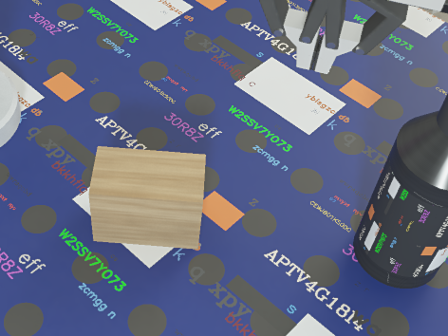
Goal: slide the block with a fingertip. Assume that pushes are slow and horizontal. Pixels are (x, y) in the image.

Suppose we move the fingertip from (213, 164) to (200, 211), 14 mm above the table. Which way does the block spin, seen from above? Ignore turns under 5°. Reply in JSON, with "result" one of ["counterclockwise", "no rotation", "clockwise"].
{"result": "clockwise"}
